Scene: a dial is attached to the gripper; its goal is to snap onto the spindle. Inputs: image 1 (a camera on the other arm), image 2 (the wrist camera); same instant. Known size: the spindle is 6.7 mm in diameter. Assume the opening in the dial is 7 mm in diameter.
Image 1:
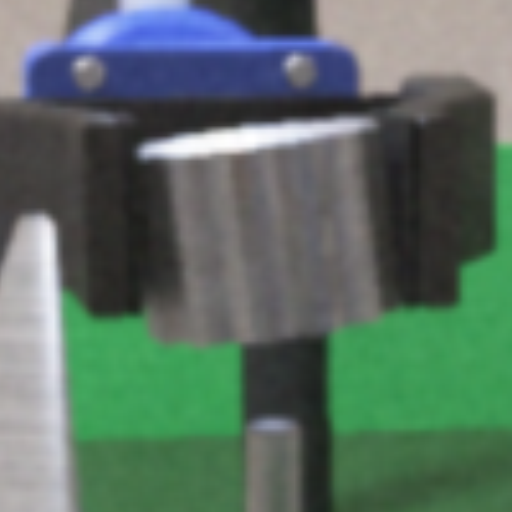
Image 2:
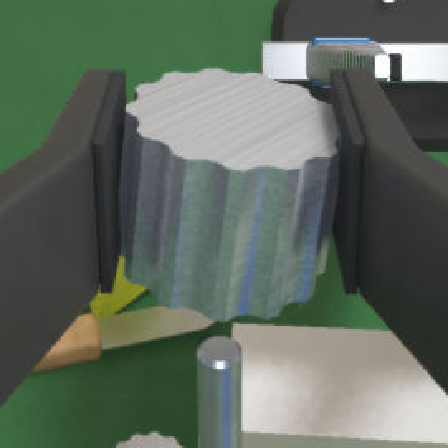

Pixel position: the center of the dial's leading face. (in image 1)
(276, 319)
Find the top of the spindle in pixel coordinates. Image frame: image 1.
(272, 425)
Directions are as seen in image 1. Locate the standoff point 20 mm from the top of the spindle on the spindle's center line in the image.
(270, 264)
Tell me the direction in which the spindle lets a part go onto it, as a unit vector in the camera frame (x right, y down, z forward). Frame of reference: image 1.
[0.01, 0.99, 0.13]
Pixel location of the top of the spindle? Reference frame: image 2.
(219, 348)
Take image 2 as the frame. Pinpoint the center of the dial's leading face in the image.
(219, 250)
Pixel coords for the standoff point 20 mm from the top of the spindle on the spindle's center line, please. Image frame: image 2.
(218, 228)
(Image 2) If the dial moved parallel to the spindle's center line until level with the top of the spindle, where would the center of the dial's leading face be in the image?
(220, 329)
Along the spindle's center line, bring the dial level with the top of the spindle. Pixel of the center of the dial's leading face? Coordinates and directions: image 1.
(277, 431)
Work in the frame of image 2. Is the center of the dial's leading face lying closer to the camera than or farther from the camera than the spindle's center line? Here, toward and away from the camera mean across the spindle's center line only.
farther
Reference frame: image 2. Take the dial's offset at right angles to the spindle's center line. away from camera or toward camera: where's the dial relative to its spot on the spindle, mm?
away from camera, 4.1 mm
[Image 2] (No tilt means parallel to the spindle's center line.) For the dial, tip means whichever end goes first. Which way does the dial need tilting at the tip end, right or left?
Right
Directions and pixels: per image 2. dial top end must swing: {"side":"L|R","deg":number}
{"side":"L","deg":7}
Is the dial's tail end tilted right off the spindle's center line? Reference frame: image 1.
no
